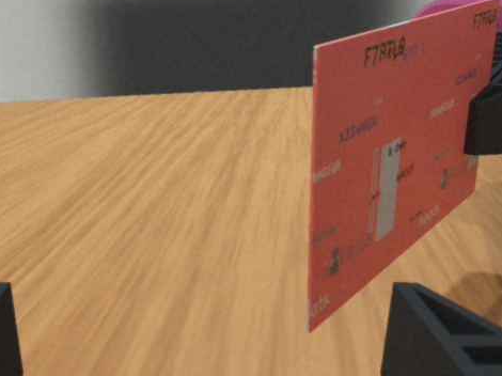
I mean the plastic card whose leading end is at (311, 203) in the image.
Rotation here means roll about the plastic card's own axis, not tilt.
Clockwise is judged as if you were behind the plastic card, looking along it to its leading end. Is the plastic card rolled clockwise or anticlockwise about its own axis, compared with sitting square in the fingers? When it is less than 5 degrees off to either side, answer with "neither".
neither
